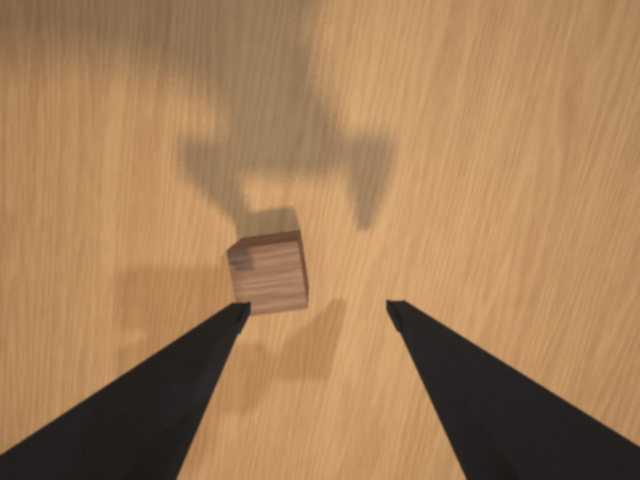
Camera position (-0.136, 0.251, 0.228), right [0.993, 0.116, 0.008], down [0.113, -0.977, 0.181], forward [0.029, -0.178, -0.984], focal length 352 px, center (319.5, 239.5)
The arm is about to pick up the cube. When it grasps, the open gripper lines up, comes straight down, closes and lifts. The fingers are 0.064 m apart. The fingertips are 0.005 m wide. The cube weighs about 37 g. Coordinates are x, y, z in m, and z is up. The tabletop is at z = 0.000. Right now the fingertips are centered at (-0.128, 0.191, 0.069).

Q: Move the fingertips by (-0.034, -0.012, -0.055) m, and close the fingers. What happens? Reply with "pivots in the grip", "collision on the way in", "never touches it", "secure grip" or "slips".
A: secure grip
